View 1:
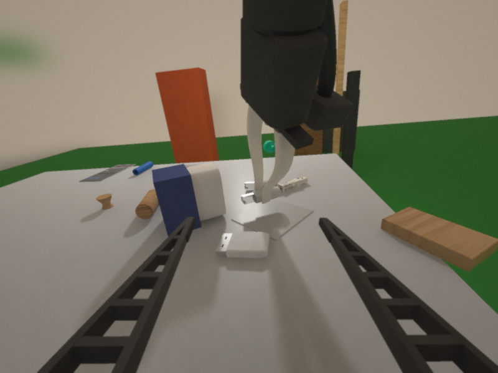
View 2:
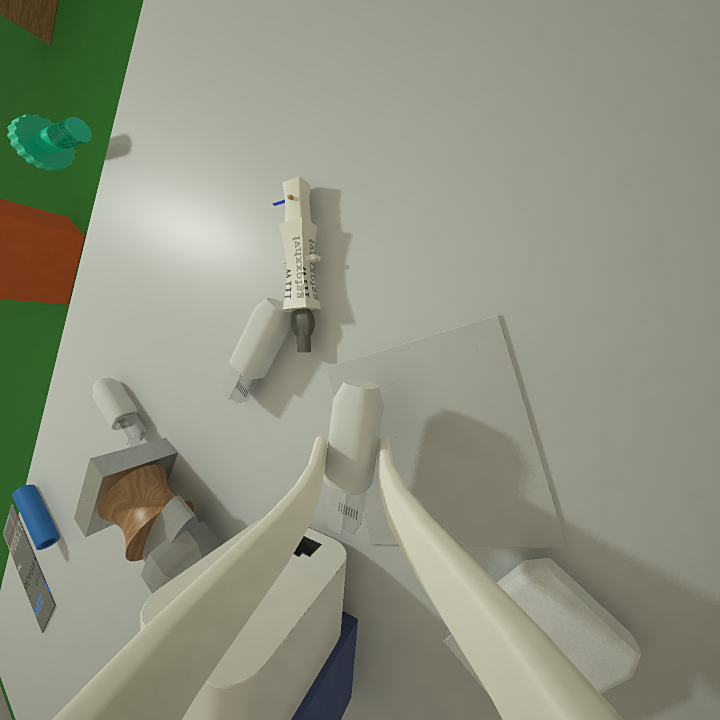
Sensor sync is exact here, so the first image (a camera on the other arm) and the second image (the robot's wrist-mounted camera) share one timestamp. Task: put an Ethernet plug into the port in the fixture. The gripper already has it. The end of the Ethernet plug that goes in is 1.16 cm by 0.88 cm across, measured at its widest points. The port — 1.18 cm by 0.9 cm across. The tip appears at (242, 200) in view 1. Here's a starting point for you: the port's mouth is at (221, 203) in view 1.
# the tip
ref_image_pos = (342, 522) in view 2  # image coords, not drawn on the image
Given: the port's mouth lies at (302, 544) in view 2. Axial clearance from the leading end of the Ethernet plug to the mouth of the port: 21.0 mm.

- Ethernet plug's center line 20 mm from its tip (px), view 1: (258, 196)
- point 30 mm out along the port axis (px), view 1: (243, 197)
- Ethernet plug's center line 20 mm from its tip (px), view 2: (349, 467)
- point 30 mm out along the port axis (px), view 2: (307, 471)
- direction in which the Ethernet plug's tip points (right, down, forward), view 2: [-0.13, 0.98, 0.16]
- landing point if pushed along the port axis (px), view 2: (337, 579)
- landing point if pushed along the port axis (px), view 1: (225, 204)
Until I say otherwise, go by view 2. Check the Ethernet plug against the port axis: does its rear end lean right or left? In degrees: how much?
right, 3°
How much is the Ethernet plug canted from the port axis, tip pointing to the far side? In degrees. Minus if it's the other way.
+3
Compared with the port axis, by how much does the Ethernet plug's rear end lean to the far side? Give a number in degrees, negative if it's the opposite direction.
-3
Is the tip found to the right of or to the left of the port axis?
right
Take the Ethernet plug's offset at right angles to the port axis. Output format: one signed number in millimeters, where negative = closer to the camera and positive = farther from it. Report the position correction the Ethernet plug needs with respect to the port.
16.9
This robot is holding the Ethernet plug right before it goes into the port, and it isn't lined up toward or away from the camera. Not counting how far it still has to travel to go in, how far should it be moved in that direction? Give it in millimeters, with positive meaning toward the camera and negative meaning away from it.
-16.9 mm
